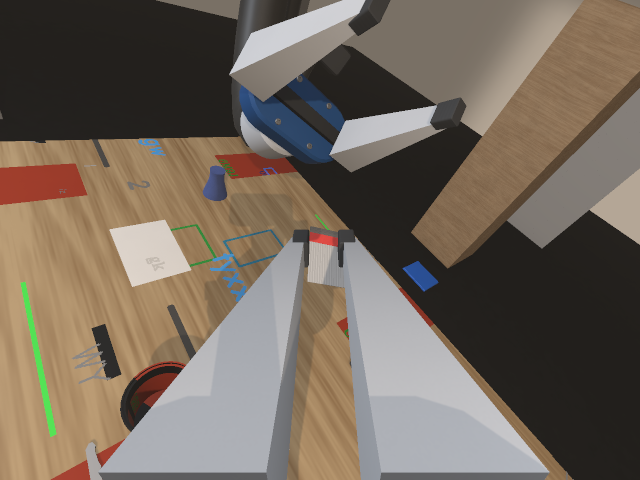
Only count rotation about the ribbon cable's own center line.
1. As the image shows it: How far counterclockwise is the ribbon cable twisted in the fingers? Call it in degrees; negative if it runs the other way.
-19

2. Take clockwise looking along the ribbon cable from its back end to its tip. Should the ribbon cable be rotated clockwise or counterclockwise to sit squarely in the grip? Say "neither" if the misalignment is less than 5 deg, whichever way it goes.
Counterclockwise

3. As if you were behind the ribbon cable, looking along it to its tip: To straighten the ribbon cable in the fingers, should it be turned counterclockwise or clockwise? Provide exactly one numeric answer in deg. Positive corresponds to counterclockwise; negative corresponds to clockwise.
19
